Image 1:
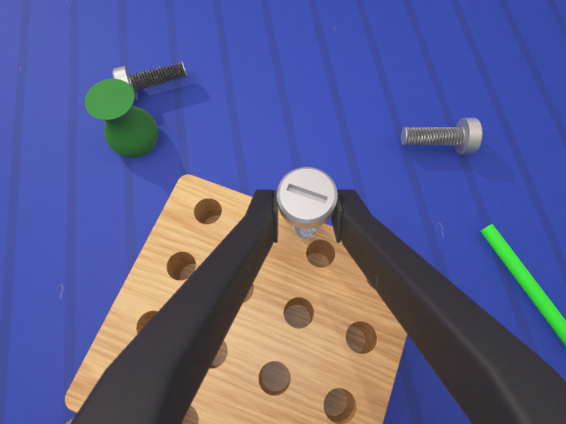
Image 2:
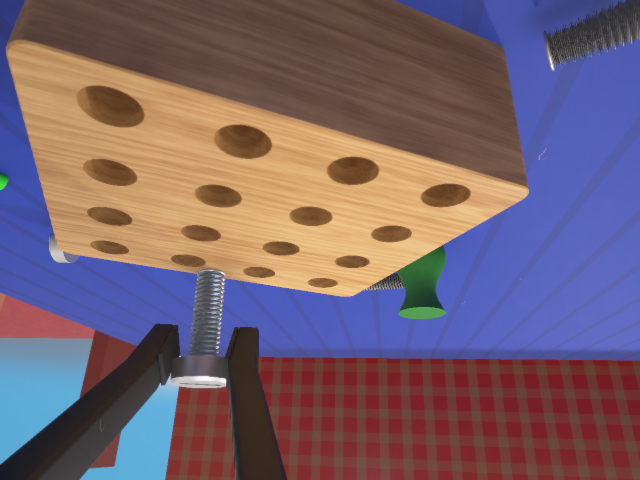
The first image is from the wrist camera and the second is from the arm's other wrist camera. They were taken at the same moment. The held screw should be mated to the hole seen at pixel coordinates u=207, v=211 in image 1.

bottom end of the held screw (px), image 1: (305, 227)
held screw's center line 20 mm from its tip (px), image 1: (306, 211)
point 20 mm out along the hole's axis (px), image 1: (198, 191)
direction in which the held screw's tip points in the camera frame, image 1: [0.04, 0.31, 0.95]
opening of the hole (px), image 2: (322, 283)
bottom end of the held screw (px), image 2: (211, 273)
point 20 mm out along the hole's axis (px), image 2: (320, 337)
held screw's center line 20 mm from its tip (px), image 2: (206, 329)
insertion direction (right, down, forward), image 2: [0.03, -0.91, 0.40]
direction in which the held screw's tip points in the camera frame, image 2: [-0.01, -0.90, 0.43]
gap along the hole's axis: 0 mm
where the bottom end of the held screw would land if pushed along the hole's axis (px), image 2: (211, 272)
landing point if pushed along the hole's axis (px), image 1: (305, 227)

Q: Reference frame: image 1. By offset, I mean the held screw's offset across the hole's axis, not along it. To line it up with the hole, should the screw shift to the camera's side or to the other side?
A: the other side

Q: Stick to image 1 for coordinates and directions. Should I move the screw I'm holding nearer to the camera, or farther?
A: I should move it farther.

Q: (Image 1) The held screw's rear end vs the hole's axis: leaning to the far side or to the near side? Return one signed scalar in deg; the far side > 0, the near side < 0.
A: -1

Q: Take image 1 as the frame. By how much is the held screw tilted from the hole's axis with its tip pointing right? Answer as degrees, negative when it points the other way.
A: 3

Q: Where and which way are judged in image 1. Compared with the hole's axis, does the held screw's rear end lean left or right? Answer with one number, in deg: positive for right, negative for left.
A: -3
